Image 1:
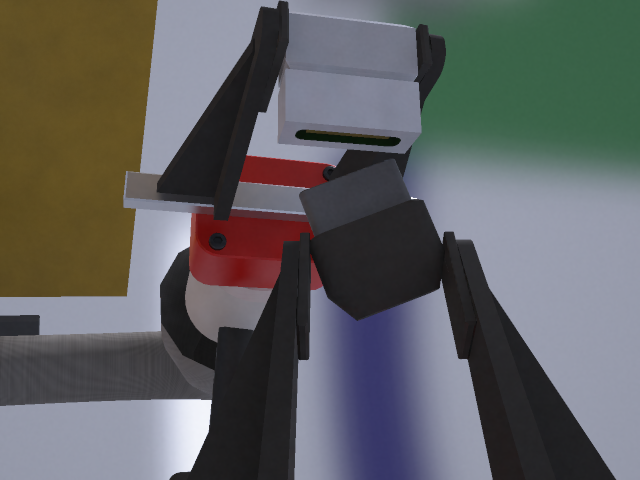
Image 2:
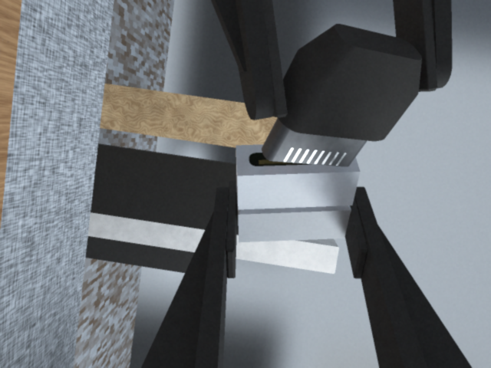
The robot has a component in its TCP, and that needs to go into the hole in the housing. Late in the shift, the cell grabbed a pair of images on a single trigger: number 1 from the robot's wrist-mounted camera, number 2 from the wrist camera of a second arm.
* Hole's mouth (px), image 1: (348, 138)
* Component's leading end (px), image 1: (346, 177)
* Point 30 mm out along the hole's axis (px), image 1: (352, 295)
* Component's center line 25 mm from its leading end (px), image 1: (394, 296)
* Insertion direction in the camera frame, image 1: [-0.01, -0.96, 0.28]
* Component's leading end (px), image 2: (306, 157)
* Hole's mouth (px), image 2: (296, 158)
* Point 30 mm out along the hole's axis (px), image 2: (309, 27)
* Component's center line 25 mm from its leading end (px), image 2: (374, 50)
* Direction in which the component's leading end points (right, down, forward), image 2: [-0.36, 0.66, 0.66]
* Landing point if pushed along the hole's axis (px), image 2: (304, 177)
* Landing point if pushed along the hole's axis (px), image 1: (345, 151)
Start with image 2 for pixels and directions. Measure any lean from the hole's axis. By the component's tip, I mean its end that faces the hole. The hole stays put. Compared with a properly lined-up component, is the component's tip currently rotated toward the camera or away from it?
The tip is rotated 4° toward the camera.
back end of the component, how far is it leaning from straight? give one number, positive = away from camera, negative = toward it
+4°
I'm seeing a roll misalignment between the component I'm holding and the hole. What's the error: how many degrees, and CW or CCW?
13° CCW
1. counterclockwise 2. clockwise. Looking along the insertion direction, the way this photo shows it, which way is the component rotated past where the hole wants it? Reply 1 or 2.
1
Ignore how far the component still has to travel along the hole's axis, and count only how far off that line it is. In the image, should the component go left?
Yes
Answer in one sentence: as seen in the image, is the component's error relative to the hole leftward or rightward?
Its error is rightward.
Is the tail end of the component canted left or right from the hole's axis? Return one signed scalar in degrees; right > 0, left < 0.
21
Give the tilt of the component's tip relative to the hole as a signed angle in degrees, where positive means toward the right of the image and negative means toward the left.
-21°
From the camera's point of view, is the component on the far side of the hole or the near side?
The near side
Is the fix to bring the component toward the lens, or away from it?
Away from the lens, 5.5 mm.
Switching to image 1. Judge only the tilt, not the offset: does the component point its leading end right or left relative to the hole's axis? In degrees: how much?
Left, 20°
